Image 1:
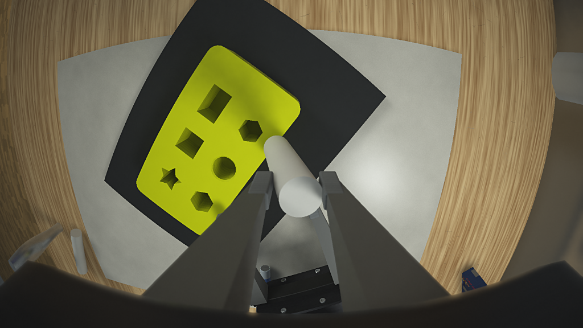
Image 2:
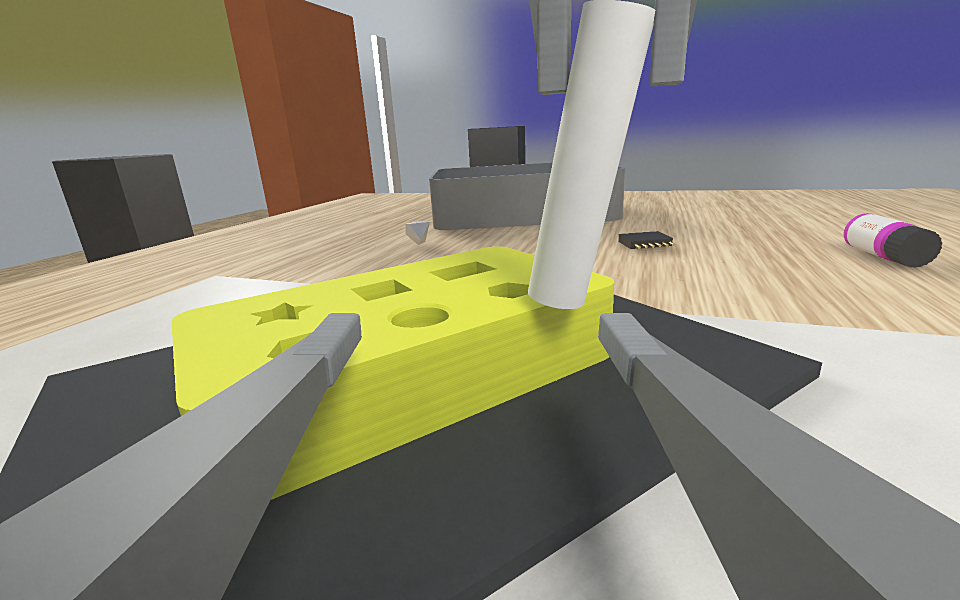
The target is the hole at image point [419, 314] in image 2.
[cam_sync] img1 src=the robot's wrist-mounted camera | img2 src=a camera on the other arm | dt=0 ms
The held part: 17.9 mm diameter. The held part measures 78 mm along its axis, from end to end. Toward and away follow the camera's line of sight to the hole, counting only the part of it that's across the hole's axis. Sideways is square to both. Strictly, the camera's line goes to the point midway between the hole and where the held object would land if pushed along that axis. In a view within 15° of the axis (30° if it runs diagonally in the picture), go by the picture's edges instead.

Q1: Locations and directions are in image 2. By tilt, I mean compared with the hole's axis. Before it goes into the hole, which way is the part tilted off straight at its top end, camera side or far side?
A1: Camera side
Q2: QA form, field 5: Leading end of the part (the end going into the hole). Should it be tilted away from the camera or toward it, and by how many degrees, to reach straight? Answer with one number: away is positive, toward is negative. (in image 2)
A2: -4°
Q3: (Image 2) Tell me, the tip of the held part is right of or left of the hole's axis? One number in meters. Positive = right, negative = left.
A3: 0.0430
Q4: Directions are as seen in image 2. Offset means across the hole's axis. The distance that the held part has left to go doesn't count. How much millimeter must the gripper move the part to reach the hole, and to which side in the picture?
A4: 43.0 mm to the left
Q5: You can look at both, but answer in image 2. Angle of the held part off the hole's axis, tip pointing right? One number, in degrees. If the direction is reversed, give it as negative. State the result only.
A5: -11
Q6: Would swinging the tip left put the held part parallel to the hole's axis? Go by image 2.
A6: No
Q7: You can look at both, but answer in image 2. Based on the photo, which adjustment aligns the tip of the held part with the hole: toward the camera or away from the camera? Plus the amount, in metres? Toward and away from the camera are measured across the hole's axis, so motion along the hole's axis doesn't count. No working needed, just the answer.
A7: 0.0024 m toward
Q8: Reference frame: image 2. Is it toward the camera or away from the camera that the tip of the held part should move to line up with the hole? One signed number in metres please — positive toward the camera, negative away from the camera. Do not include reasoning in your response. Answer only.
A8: 0.0024
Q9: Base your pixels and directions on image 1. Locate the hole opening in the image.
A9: [223, 169]
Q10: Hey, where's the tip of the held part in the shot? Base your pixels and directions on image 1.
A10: [276, 148]
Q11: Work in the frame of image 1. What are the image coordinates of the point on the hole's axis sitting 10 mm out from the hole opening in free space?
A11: [219, 173]
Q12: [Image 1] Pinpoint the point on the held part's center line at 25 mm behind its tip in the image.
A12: [281, 158]
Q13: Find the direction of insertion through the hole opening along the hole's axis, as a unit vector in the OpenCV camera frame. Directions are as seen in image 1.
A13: [0.00, -0.32, 0.95]
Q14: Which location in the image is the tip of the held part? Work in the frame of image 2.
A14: [555, 296]
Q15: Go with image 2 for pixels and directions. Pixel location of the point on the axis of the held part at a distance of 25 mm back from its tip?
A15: [572, 219]
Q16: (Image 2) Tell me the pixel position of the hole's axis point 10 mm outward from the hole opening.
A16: [416, 284]
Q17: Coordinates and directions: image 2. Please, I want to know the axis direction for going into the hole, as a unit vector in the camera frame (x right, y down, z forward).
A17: [0.05, 0.94, 0.35]
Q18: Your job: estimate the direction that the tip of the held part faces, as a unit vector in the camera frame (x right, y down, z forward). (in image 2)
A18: [-0.14, 0.91, 0.40]
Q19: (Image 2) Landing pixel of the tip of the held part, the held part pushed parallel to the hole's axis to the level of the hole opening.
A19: [555, 305]
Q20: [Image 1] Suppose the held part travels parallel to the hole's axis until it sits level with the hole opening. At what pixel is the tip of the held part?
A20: [276, 147]
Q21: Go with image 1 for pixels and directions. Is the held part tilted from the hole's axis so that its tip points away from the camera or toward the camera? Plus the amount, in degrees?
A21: 6° away
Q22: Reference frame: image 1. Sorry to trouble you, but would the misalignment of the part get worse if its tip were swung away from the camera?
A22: Yes
